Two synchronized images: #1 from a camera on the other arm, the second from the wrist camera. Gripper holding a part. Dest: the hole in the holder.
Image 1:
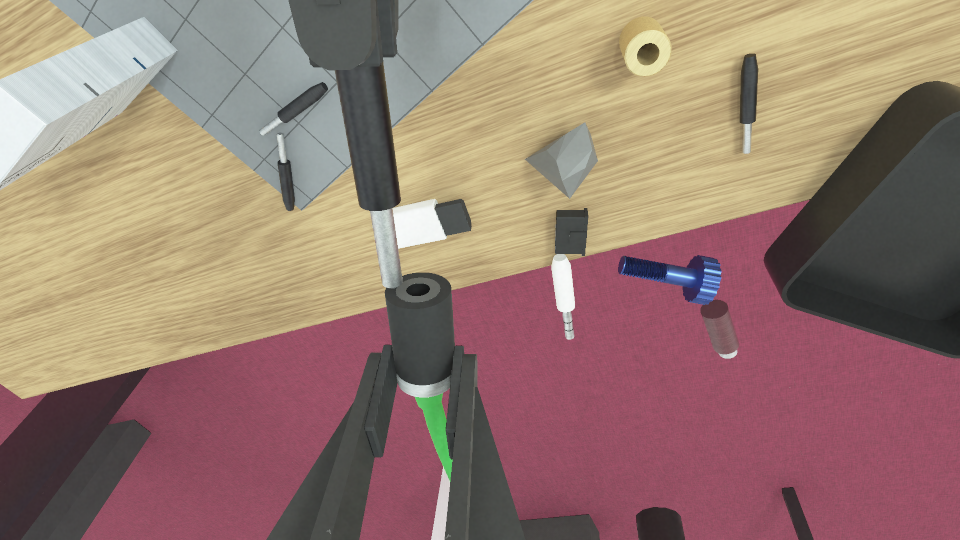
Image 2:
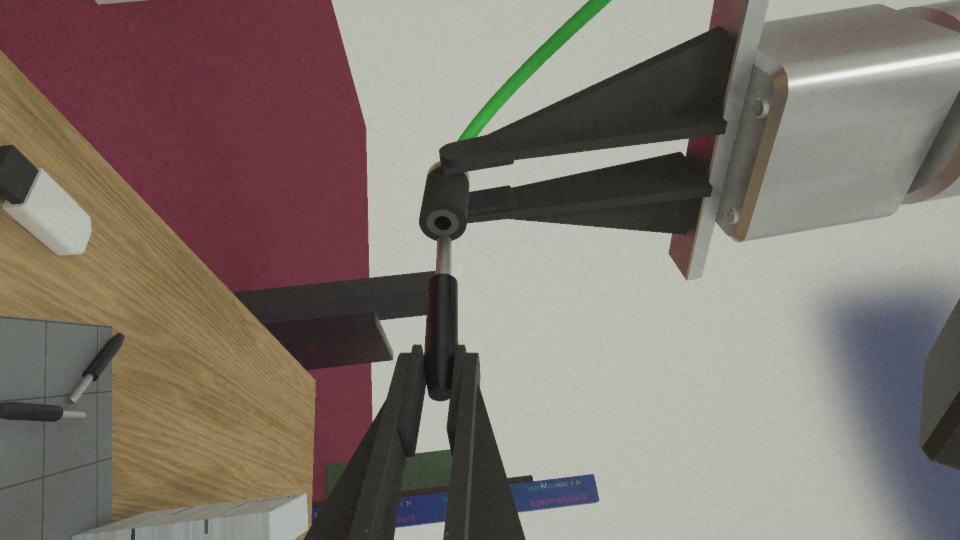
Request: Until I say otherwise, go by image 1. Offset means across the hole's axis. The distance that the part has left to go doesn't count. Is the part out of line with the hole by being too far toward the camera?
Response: No
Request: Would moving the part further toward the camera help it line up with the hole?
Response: Yes
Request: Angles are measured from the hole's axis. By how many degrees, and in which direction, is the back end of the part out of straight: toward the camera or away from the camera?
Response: 3.0°, toward the camera
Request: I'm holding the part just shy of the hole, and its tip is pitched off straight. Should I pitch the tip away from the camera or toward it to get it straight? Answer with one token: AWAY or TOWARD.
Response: TOWARD
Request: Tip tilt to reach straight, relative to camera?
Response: 3.0° toward the camera.
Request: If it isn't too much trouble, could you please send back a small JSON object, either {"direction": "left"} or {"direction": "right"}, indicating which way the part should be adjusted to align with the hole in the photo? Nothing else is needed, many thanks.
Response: {"direction": "right"}
